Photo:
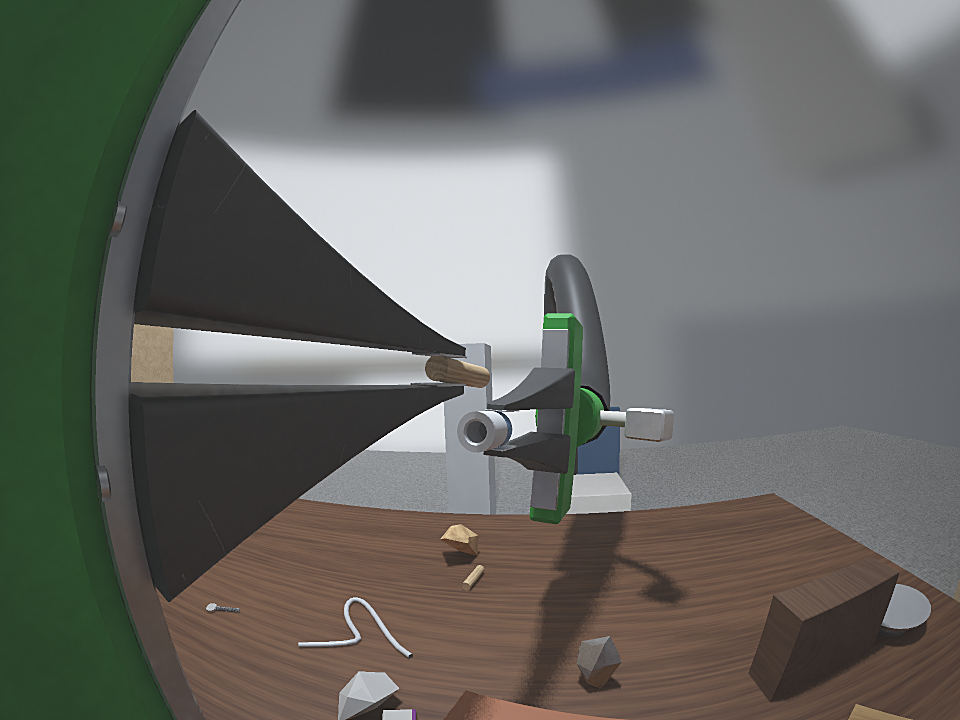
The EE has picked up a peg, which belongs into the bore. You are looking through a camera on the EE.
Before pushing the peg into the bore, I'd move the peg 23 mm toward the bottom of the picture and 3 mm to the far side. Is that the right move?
Yes. It's already straight, so go ahead.
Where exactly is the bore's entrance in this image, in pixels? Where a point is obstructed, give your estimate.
(475, 432)
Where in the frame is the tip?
(480, 377)
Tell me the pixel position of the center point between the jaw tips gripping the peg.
(453, 370)
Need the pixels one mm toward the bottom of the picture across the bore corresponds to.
2.4
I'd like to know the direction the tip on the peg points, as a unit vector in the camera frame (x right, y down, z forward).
[0.40, 0.12, 0.91]
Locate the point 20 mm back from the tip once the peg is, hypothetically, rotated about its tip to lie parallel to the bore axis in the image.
(458, 374)
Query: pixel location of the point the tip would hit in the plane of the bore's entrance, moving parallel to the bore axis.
(481, 377)
